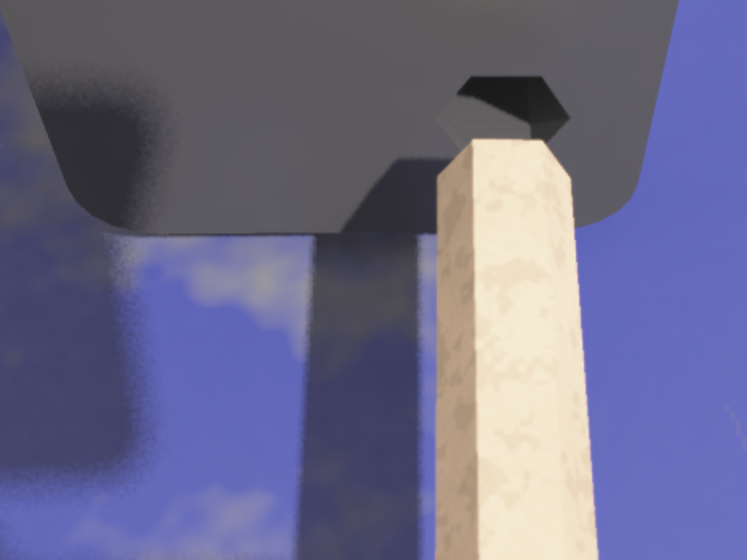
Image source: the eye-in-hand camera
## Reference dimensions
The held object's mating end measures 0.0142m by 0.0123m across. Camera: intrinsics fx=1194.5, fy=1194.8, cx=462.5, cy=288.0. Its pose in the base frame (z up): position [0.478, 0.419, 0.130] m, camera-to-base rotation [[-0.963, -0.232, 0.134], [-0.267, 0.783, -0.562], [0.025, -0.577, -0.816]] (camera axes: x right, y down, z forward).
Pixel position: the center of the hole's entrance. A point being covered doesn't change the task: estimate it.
(502, 118)

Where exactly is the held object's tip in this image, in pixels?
(503, 175)

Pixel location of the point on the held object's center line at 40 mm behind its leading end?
(515, 528)

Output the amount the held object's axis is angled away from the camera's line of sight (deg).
51°

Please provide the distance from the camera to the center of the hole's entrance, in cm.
13.9 cm

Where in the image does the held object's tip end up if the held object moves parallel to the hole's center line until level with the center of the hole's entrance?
(498, 98)

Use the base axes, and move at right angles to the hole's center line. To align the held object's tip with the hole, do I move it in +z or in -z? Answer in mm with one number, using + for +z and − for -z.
-3.3

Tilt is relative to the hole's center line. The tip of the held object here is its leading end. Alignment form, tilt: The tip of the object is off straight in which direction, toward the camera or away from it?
The tip is off straight by 2° toward the camera.

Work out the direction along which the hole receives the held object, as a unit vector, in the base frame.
[0.30, -0.95, 0.00]

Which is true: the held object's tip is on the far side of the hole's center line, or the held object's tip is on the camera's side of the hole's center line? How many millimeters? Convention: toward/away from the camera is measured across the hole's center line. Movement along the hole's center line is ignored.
Camera's side, 3.4 mm

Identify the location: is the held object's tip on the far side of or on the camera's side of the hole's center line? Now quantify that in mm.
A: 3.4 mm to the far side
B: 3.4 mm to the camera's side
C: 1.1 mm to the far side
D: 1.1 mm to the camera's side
B

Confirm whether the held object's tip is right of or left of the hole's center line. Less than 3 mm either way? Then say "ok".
ok

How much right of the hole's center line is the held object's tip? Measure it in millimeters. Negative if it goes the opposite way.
-0.3

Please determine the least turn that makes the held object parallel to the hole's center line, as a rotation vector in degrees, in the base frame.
[2, 1, 1]

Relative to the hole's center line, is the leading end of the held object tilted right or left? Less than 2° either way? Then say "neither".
neither
